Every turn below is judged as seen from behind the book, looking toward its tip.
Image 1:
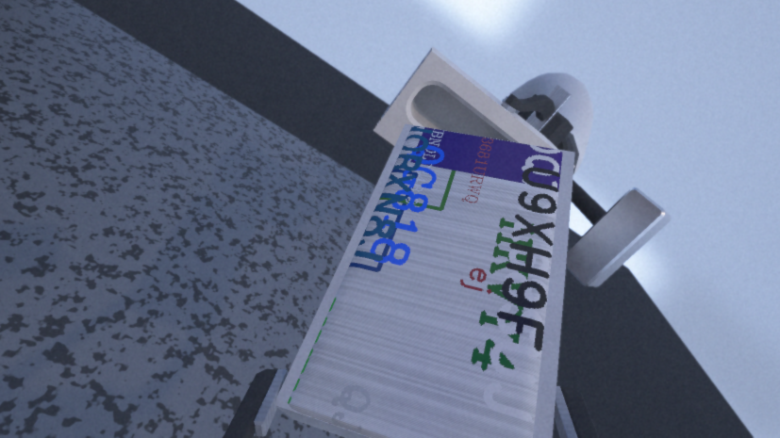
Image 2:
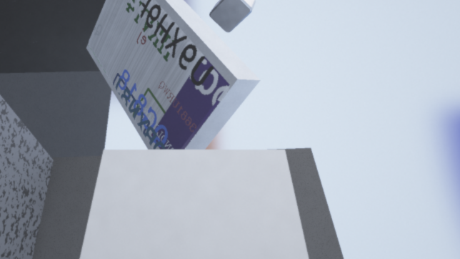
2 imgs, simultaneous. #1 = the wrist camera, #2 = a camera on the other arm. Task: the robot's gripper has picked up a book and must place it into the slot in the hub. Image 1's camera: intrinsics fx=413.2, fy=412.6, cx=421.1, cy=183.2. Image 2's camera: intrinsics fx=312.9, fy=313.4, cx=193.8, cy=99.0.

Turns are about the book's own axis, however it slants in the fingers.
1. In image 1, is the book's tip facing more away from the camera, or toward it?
away
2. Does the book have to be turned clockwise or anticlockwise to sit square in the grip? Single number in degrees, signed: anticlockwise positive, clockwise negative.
-4
